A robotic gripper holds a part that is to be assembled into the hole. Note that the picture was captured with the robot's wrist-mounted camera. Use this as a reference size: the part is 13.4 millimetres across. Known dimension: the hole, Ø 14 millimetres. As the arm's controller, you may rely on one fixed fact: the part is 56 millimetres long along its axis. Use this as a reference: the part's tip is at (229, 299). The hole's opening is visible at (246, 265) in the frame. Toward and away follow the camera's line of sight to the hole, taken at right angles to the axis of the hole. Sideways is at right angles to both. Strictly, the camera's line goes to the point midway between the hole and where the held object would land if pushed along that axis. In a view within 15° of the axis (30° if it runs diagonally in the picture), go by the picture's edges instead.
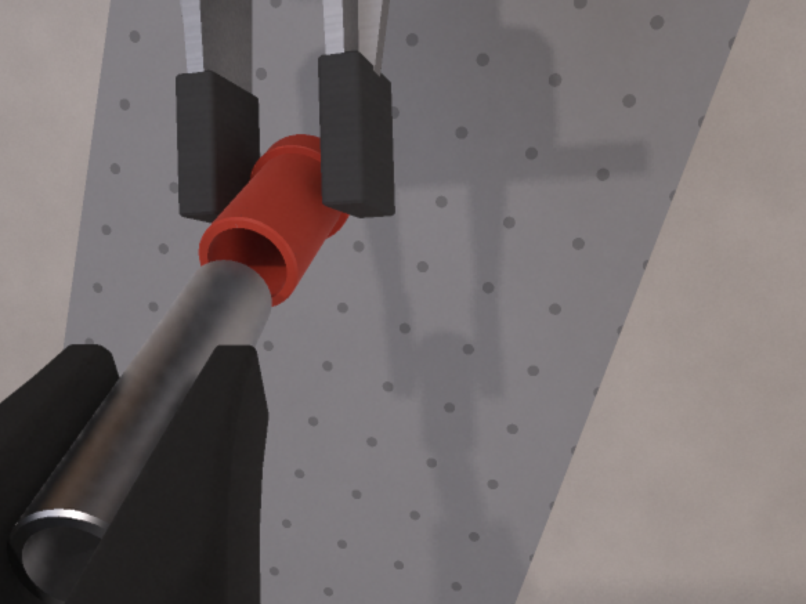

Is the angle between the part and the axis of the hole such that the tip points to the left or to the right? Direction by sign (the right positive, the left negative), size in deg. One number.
-3

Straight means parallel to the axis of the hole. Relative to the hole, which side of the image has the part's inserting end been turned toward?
Left

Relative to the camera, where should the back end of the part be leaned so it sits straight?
Away from the camera

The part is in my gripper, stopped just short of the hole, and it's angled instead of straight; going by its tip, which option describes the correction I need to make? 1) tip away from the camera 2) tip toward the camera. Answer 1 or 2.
2
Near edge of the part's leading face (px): (251, 268)
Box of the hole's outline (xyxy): [207, 227, 286, 301]
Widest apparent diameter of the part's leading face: 87 px
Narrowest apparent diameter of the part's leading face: 73 px
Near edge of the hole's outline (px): (267, 238)
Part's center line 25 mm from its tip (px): (179, 386)
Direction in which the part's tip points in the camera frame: [0.09, -0.46, 0.88]
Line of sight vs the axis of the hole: 38 deg
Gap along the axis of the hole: 10.4 mm
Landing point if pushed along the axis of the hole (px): (253, 266)
